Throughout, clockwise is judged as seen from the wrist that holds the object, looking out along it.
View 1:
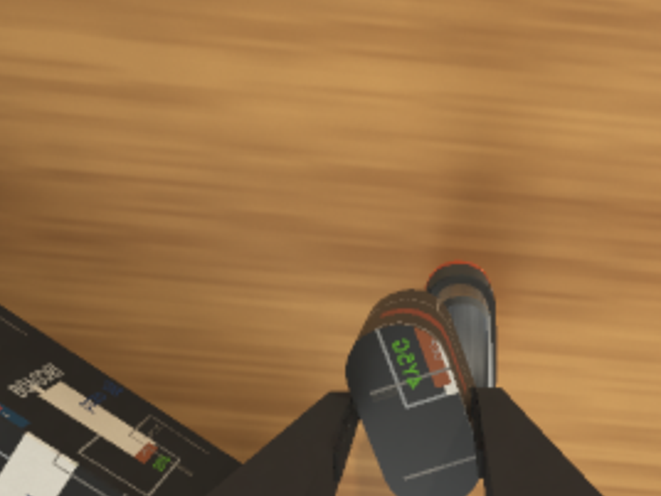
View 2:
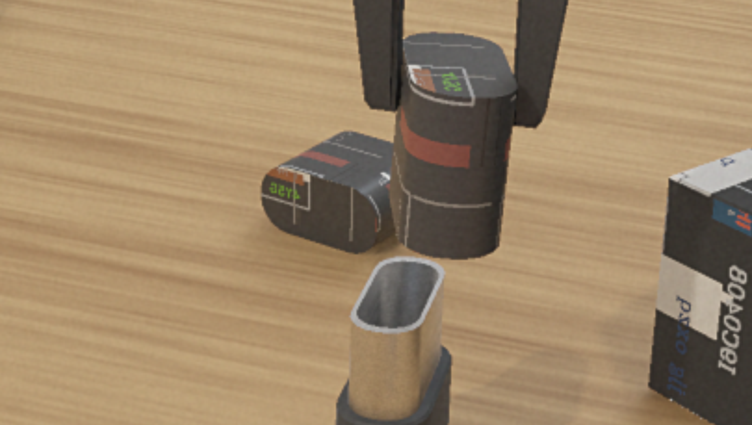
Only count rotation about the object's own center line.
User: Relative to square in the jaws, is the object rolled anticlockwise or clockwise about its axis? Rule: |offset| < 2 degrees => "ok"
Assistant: anticlockwise
